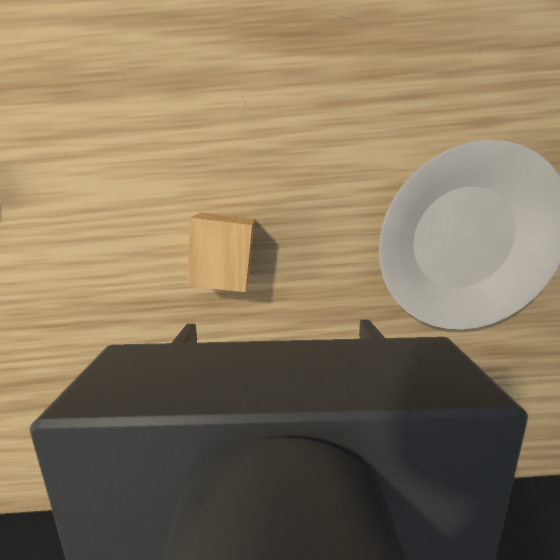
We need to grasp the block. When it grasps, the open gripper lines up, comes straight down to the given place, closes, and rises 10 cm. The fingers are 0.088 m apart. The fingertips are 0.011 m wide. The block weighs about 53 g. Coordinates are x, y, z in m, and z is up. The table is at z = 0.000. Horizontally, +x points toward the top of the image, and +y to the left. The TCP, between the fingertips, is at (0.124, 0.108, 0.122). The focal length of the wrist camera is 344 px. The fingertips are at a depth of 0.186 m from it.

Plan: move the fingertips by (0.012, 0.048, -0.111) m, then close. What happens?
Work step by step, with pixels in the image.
Open fingertips: (166, 261) and (271, 259)
Their height above the table: 0.010 m
Way in: clear.
The fingers overlap it by 0.027 m from their tips.
Width at the pads: 0.046 m
Once gripped, the pads press on it about 10° from head-on.
Weight: about 53 g
Center of mass: (222, 250), 0.010 m horizontally from the middle of where it's gripped
The pads can hold that.
Answer: It's held firmly, and lifts cleanly.

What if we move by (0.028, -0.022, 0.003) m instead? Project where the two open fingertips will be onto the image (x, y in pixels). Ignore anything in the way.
(234, 283) and (407, 279)

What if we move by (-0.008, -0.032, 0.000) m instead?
(256, 345) and (416, 341)
